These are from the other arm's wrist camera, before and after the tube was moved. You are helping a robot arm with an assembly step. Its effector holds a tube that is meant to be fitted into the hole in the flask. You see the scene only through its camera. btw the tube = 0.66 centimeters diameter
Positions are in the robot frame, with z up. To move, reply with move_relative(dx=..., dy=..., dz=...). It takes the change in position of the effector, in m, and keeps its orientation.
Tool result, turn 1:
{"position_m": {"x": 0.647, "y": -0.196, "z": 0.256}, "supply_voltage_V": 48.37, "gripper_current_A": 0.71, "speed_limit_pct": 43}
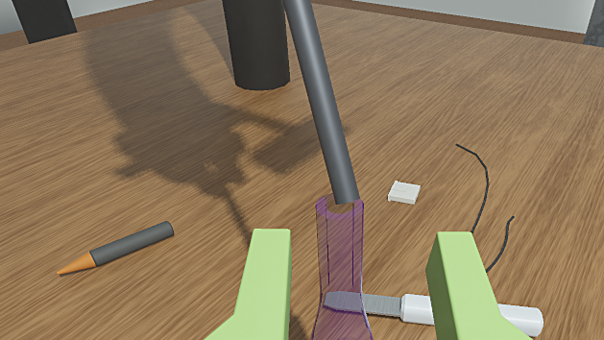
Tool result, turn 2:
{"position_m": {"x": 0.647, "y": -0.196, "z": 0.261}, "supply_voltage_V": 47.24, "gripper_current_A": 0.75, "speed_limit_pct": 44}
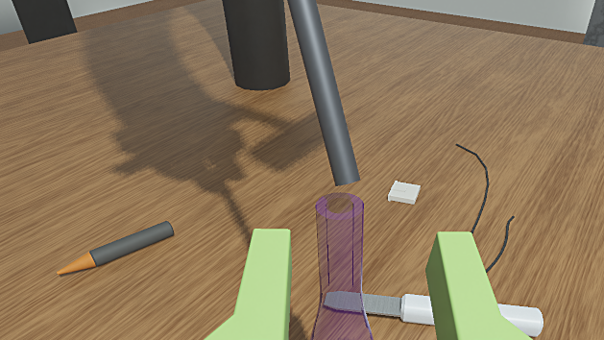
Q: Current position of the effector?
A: {"x": 0.647, "y": -0.196, "z": 0.261}
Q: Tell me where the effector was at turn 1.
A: {"x": 0.647, "y": -0.196, "z": 0.256}
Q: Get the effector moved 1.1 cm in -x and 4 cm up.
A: move_relative(dx=-0.011, dy=0.000, dz=0.040)
